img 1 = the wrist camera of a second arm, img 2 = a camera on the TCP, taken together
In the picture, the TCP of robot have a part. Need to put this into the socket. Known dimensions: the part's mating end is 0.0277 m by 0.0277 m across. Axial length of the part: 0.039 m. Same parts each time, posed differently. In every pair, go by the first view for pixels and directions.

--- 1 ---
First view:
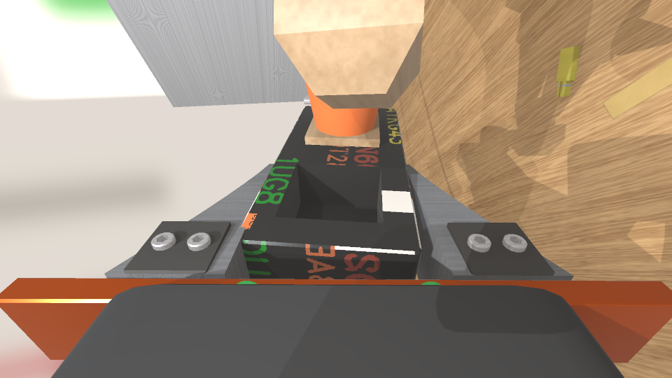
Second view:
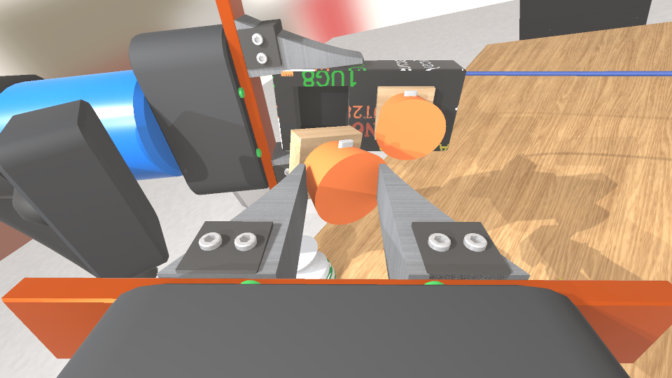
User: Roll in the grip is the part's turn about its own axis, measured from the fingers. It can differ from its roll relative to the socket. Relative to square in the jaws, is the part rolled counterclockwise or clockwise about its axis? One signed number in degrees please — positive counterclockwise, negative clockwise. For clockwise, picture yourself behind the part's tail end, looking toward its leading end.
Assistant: -9

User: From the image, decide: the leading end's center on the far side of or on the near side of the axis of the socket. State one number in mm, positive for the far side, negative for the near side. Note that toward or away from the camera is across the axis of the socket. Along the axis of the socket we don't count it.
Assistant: -5.0

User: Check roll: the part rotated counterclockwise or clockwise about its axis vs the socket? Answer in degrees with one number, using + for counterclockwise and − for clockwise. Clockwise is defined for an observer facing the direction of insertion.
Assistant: -9

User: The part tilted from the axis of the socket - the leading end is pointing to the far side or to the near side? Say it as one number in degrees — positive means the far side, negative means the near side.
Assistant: -30

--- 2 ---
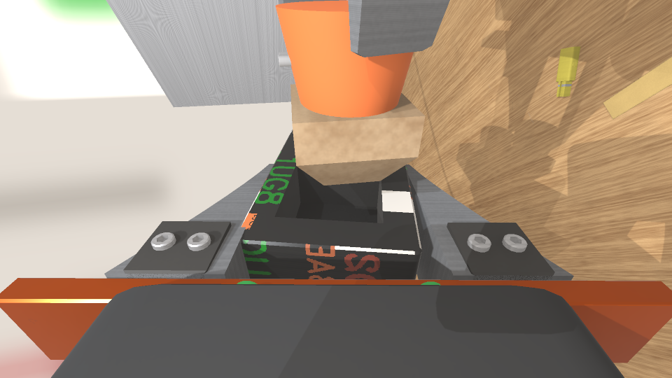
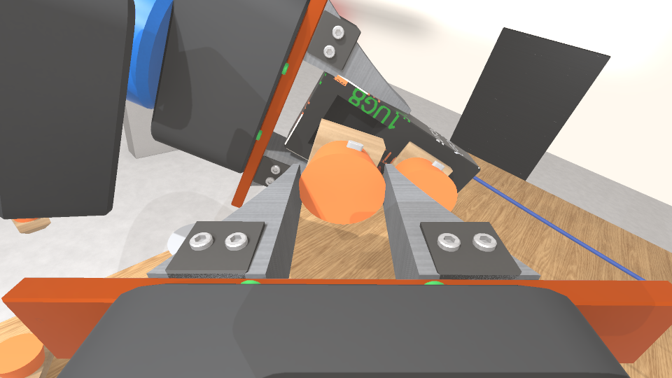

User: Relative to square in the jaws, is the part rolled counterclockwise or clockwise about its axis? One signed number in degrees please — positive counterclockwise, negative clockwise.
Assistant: -19

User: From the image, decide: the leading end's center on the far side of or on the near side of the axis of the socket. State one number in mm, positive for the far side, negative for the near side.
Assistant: -0.5

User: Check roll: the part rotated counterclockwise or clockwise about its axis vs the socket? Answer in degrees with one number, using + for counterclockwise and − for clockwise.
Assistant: 13

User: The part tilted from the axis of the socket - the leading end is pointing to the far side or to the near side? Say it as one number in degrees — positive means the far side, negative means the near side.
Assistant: 0

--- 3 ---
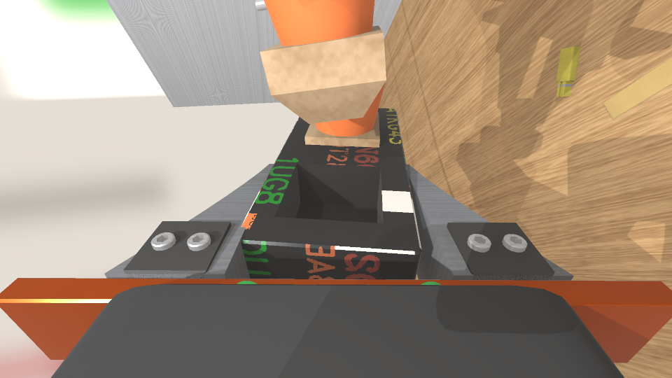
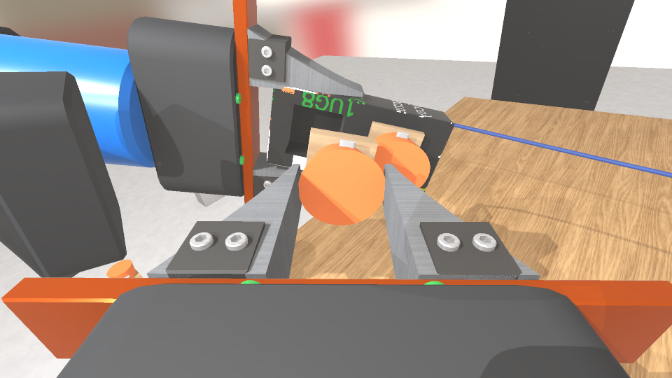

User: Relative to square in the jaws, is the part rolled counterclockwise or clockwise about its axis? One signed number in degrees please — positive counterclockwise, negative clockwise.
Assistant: -11

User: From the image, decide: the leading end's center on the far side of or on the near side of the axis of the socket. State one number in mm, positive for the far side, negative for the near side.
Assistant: 12.1

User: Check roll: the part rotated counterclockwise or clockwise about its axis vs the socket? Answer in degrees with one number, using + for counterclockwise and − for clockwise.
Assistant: 1

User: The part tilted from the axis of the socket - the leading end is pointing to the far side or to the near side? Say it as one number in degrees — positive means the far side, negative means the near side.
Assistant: -4
